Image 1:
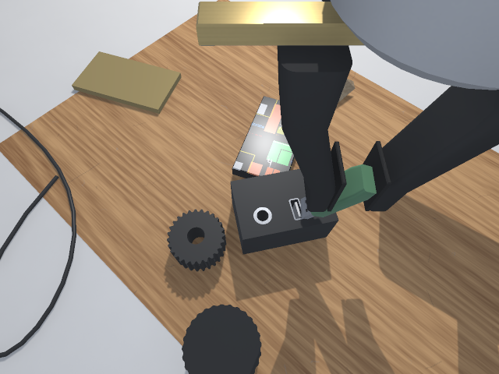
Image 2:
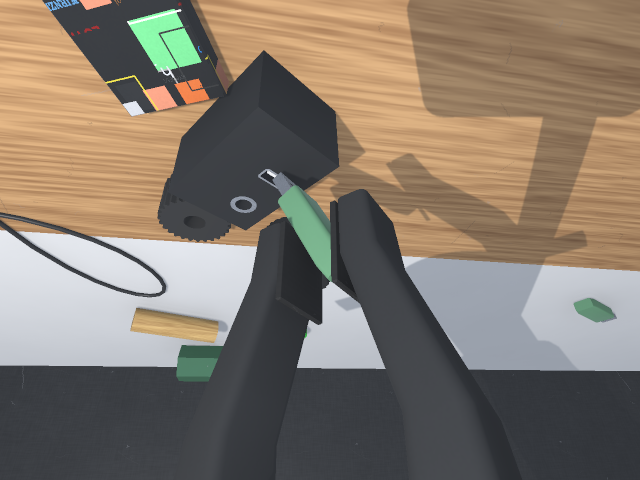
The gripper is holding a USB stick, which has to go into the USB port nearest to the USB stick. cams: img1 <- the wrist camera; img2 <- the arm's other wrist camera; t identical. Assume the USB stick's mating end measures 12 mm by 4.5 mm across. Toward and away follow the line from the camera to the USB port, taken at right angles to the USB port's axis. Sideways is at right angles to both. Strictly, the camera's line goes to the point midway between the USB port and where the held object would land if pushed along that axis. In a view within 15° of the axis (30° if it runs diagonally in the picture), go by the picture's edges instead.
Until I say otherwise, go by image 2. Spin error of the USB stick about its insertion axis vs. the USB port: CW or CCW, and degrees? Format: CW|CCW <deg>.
CW 12
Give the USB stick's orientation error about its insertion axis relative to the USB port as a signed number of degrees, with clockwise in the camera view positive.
12°
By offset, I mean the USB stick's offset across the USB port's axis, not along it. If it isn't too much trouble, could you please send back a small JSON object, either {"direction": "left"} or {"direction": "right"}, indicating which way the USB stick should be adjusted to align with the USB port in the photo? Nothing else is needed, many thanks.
{"direction": "left"}
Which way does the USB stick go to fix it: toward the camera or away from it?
Away from the camera, 1 mm.
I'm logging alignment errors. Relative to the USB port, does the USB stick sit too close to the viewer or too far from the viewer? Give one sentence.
It sits too close to the viewer.
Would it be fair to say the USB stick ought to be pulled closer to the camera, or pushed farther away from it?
pushed
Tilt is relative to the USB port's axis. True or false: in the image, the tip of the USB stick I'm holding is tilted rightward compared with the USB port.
False
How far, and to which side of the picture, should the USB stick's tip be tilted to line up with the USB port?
23° to the right
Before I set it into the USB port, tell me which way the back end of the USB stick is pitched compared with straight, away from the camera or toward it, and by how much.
Toward the camera by 12°
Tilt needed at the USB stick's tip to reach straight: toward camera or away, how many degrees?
Toward, 12°
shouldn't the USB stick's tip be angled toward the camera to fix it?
yes
